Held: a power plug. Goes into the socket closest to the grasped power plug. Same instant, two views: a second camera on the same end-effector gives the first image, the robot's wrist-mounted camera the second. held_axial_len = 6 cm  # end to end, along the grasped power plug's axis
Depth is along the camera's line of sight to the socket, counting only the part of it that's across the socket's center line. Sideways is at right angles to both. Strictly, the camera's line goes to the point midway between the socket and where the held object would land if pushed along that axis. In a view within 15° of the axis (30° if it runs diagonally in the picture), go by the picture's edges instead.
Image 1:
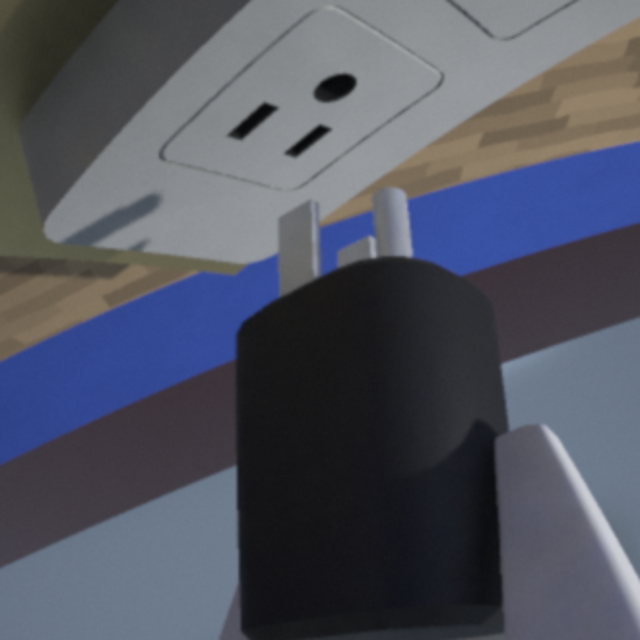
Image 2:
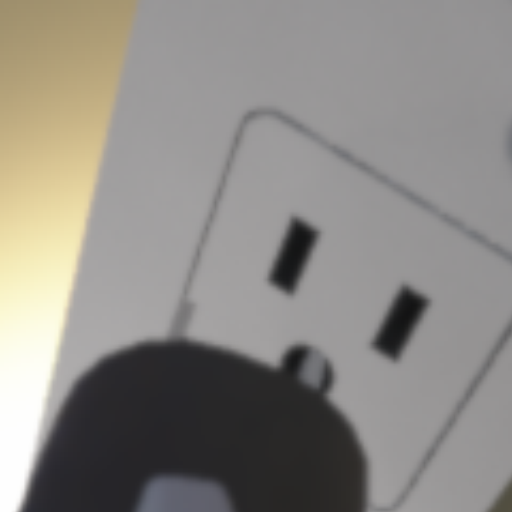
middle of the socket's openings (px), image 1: [305, 111]
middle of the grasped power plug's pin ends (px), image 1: [355, 212]
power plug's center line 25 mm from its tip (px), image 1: [365, 367]
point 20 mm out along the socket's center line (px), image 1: [355, 218]
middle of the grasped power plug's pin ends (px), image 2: [222, 398]
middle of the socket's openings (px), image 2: [326, 330]
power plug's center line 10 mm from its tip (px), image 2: [204, 459]
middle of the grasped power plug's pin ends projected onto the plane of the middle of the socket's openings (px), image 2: [306, 306]
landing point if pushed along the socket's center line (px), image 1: [313, 120]
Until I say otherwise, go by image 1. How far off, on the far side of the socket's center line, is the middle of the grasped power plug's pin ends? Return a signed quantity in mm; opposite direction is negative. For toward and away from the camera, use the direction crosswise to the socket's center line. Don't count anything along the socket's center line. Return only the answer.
3.2
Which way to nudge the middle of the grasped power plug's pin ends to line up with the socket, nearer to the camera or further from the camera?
nearer
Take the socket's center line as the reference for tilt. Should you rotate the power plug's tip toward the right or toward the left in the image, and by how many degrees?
Toward the left, 16°
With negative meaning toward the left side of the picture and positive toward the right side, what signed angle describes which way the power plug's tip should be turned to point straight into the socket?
-16°
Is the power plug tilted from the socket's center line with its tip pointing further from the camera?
yes
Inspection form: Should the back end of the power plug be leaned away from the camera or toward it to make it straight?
The back end should be leaned 12° away from the camera.
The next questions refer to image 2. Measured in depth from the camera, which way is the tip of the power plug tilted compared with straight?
Away from the camera
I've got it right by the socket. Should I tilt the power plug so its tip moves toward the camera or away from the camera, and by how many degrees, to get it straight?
Tip toward the camera, 14°
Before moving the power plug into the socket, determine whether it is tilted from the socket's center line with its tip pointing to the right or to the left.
left
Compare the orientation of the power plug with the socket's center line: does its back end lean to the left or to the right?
right
